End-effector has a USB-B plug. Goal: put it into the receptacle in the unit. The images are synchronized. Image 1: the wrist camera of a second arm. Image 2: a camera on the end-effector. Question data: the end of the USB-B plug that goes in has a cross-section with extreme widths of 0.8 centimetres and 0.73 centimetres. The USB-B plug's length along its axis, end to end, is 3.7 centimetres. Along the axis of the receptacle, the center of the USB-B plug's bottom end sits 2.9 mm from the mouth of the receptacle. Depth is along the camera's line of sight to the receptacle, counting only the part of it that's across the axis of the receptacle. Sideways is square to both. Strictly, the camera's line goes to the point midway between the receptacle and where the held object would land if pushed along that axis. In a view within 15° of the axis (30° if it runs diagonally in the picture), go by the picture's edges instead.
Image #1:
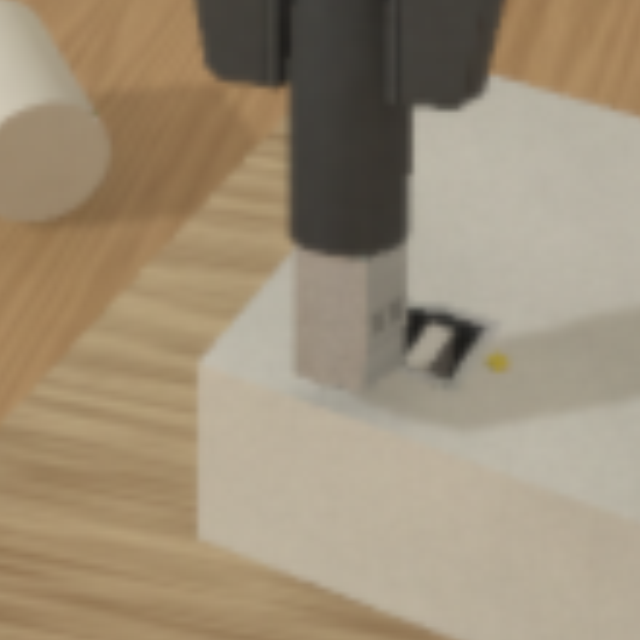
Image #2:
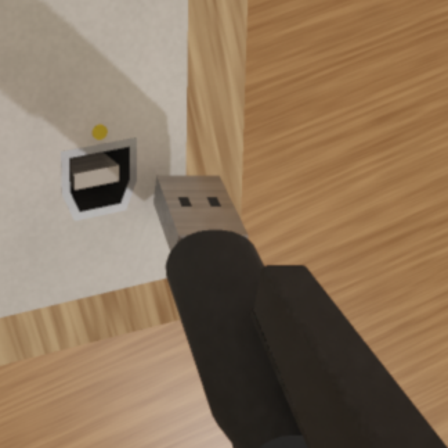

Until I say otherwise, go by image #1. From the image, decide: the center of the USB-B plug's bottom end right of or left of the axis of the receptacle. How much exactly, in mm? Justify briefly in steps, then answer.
Leading end at (346, 372), receptacle at (428, 340)
Gap along the axis ≈ 2.9 mm
Pushed straight in, it lands at (345, 398)
Its miss has a component of 78.9 px left
Scale that way ≈ 11.36 px/mm
Offset = 78.9 / 11.36 = 6.9 mm
Final answer: Left, 6.9 mm

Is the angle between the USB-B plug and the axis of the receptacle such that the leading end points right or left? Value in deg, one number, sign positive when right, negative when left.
3

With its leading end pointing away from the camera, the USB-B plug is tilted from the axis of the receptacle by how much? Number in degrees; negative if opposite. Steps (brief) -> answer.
If it were straight, the USB-B plug would be seen about 49° from end-on
It's seen about 70° from end-on
Its rear end leans 70 - 49 = 21° away from the camera, so its leading end points toward the camera
Final answer: -21

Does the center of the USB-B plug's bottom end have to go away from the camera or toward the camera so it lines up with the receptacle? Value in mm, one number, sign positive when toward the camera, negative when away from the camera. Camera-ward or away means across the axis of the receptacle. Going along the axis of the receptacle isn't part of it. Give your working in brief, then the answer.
Image #1: leading end at (346, 372), receptacle at (428, 340)
Image #2: leading end at (184, 197), receptacle at (99, 180)
Let g be the gap along the axis, d the offset away from image #1's camera, and s the offset to the right in image #1
s ≈ -6.9 mm
In image #1 it looks -3.4 mm out along the axis: 0.77 g + 0.64 d + 0.01 s = -3.4
In image #2 it looks -5.7 mm across the axis (down is positive): 0.94 d - 0.34 s = -5.7
Solving: g = 2.8 mm, d = -8.6 mm
Final answer: -8.6

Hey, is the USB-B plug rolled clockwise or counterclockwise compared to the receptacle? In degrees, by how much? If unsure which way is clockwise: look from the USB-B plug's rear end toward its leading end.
Clockwise, 1°
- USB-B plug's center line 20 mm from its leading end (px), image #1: (350, 147)
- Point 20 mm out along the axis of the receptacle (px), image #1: (443, 158)
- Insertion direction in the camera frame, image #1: [-0.03, 0.83, 0.55]
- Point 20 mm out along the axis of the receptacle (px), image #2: (187, 258)
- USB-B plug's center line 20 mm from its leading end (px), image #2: (231, 313)
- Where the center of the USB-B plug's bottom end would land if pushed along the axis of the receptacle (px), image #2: (172, 187)
